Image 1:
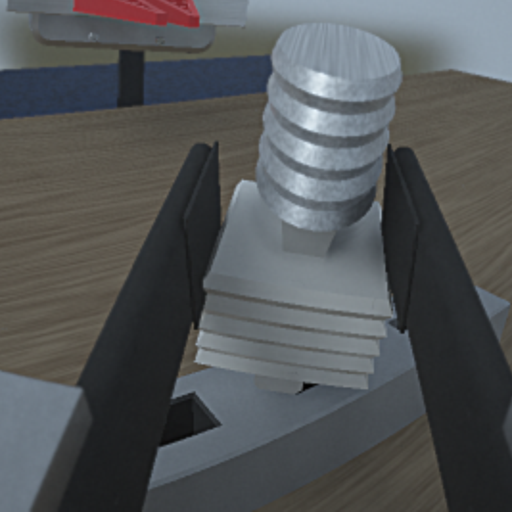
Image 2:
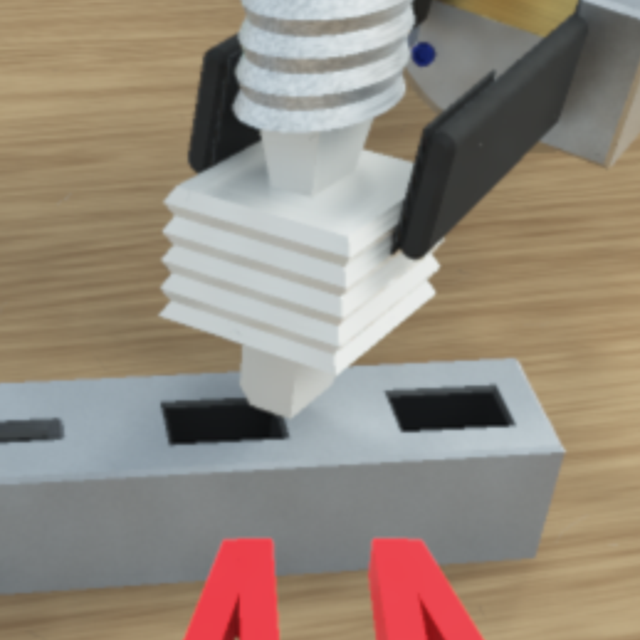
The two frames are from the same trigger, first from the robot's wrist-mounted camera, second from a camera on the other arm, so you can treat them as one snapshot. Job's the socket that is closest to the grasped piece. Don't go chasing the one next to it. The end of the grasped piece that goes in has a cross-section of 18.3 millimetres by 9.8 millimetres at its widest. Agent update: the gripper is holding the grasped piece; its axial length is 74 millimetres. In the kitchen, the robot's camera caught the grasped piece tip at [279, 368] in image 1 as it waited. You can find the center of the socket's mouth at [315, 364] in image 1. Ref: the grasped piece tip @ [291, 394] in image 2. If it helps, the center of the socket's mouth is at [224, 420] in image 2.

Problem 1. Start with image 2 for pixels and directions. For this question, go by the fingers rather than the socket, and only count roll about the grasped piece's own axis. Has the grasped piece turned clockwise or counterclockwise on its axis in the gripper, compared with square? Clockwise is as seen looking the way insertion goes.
Clockwise
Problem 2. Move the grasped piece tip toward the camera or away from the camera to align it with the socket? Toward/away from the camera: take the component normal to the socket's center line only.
Toward
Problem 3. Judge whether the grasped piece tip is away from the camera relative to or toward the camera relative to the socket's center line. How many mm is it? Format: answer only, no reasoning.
Away, 3.0 mm
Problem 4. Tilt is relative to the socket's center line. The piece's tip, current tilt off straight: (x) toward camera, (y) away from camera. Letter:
x
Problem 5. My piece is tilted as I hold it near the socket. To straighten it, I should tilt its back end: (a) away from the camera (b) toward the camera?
b
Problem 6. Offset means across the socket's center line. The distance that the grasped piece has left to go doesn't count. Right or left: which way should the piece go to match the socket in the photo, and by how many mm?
Left, 10.7 mm
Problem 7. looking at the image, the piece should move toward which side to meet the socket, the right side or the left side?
the left side
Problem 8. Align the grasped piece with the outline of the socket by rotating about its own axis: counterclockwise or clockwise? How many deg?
Clockwise, 49°
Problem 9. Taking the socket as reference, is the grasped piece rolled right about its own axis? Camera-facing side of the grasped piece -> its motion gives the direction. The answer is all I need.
Yes
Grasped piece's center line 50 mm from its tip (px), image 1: [316, 177]
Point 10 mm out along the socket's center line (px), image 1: [319, 333]
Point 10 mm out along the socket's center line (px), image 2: [228, 372]
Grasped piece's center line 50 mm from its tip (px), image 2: [321, 101]
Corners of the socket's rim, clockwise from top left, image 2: [165, 404], [273, 398], [284, 436], [173, 442]
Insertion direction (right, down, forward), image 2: [-0.04, 0.75, 0.66]
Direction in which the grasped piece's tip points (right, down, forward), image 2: [-0.05, 0.83, 0.55]
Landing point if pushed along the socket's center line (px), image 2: [289, 415]
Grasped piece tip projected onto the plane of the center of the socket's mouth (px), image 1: [278, 382]
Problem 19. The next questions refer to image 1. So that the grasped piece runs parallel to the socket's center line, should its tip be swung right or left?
Right
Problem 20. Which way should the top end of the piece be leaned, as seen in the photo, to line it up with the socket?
Left
